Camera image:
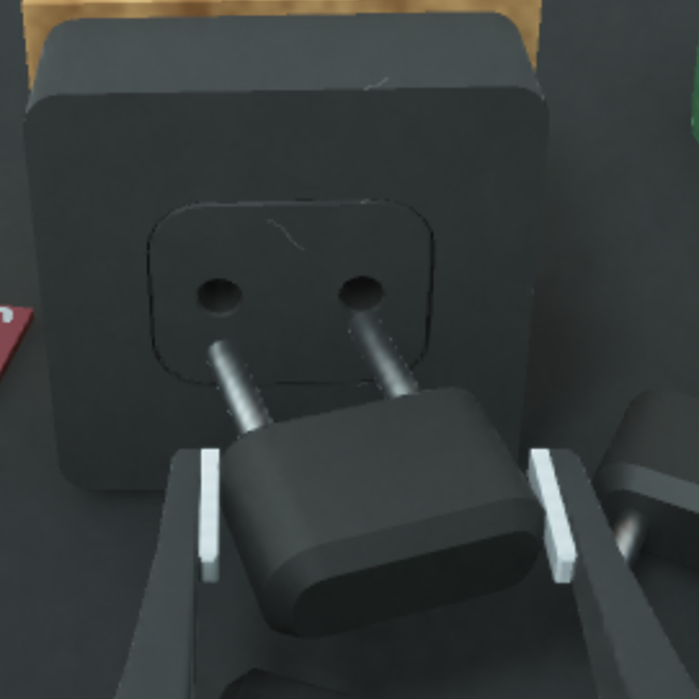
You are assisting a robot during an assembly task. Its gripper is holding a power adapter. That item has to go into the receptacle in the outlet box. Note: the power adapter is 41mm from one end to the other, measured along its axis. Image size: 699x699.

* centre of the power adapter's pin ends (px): [292, 335]
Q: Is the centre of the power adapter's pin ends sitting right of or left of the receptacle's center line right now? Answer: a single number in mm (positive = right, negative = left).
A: 0.0
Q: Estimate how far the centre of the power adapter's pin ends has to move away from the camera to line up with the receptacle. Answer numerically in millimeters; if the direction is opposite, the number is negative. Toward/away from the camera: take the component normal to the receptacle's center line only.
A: 0.1
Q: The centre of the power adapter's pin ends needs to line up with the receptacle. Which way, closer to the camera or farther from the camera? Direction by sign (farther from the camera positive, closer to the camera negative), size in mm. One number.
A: 0.1
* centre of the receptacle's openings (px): [290, 296]
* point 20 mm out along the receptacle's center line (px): [295, 394]
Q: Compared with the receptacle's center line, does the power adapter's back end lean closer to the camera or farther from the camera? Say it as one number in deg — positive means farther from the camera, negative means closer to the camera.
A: 6
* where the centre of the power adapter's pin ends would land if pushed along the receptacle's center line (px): [290, 296]
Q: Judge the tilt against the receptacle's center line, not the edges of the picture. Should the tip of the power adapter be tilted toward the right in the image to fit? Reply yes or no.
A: yes
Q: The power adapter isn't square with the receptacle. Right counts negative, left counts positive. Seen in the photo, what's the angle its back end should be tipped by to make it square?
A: 17°
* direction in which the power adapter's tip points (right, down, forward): [-0.30, -0.55, 0.78]
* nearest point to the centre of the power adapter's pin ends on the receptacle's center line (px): [292, 335]
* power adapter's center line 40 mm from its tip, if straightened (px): [304, 570]
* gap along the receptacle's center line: 8.5 mm
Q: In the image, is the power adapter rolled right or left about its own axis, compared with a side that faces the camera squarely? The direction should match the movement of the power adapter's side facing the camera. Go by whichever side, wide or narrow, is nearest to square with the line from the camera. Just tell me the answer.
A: right
